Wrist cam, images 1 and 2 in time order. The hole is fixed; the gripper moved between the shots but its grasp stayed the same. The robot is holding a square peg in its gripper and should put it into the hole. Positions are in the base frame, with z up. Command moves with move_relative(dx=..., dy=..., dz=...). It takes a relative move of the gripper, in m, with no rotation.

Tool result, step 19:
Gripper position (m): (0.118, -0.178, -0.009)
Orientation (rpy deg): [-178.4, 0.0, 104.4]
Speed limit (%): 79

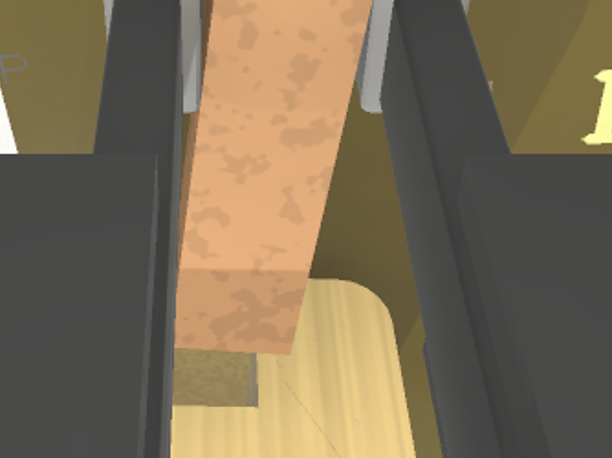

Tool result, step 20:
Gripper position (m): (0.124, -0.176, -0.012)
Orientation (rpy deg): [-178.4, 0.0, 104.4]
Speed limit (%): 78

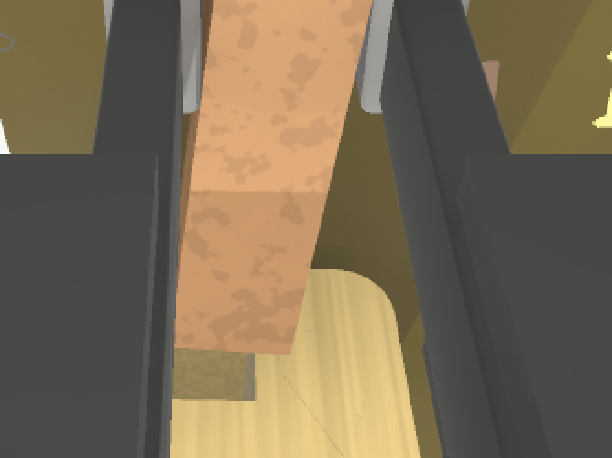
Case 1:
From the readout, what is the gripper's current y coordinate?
-0.176 m
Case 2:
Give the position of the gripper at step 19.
(0.118, -0.178, -0.009)
